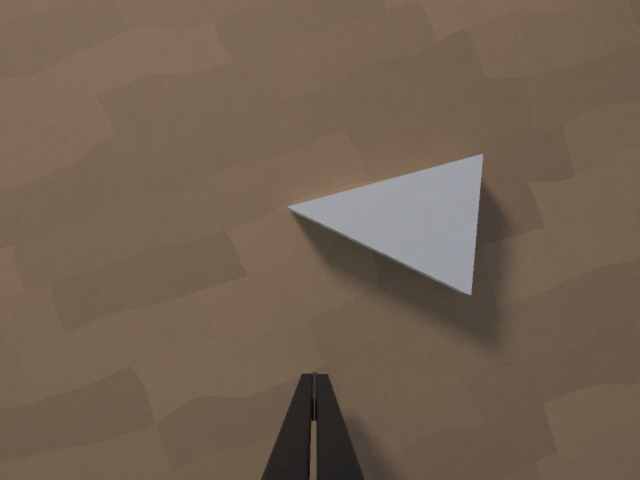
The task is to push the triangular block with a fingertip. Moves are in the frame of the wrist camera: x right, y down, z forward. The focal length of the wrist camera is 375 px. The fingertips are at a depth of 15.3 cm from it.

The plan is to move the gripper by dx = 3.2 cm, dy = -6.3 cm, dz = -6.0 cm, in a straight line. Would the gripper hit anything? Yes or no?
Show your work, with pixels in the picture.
Path of the gripper's tip: (314, 382) to (440, 221)
Height above the table: 1.1 cm to 7.2 cm
Nothing is in the way.
Answer: No

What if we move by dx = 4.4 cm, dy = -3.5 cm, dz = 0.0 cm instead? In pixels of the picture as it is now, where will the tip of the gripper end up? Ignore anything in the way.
(421, 296)

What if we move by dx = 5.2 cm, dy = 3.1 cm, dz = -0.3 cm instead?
(444, 463)

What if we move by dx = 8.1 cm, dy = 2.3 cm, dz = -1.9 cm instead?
(540, 467)
